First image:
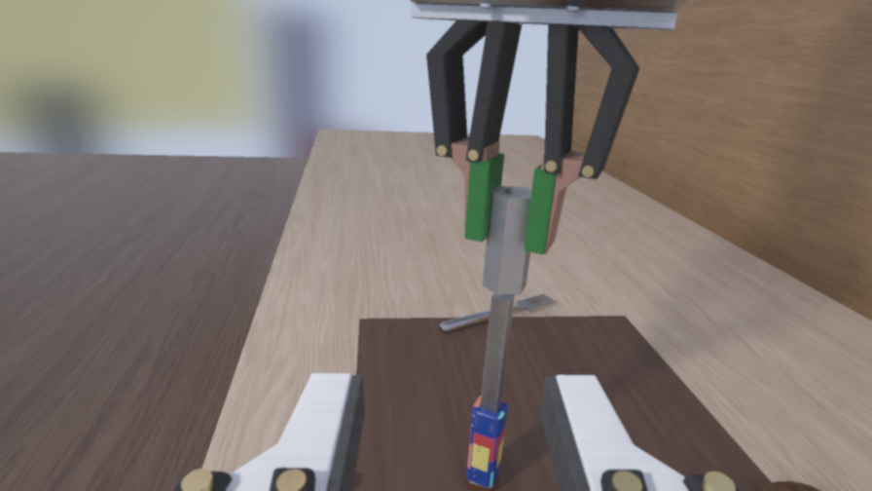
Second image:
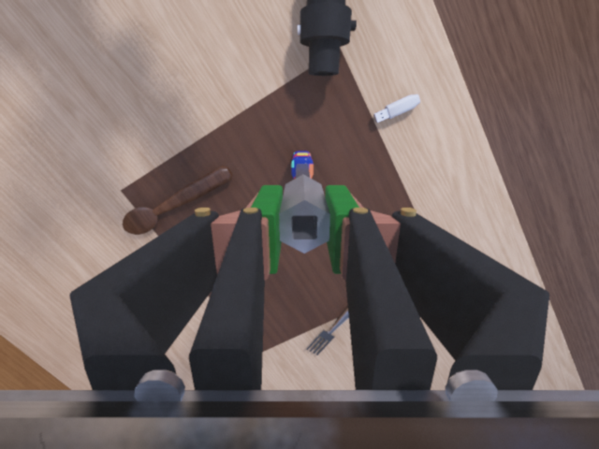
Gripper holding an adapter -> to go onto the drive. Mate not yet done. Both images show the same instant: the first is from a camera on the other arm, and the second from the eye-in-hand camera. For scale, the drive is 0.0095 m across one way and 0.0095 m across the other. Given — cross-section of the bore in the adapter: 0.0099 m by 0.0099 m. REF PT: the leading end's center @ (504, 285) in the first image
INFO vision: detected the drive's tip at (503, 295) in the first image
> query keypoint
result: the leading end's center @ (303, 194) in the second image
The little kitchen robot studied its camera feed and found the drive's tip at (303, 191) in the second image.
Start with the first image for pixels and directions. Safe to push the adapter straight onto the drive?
Yes. It's lined up and straight, so push it straight on.
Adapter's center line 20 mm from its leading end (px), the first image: (508, 248)
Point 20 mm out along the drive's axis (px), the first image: (507, 258)
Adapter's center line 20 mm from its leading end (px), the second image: (303, 205)
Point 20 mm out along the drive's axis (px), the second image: (303, 201)
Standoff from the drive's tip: 5.5 mm
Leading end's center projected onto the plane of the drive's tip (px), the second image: (303, 191)
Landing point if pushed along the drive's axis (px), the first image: (503, 295)
